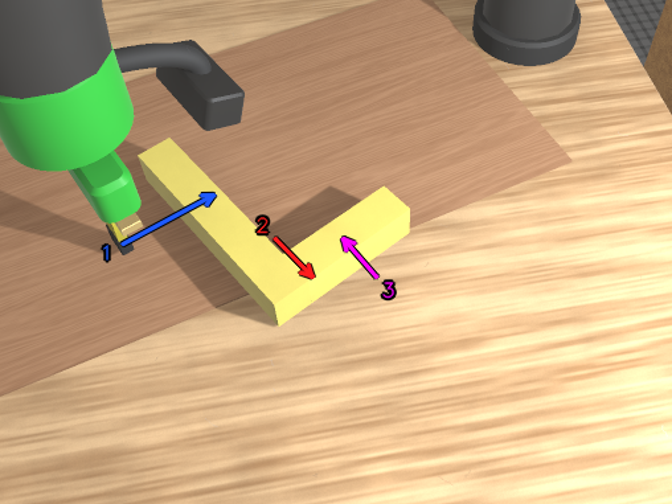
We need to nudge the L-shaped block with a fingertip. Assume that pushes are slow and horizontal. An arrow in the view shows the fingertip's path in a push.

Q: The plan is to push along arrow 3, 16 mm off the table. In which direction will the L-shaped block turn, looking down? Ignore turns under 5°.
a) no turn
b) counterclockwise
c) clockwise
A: b
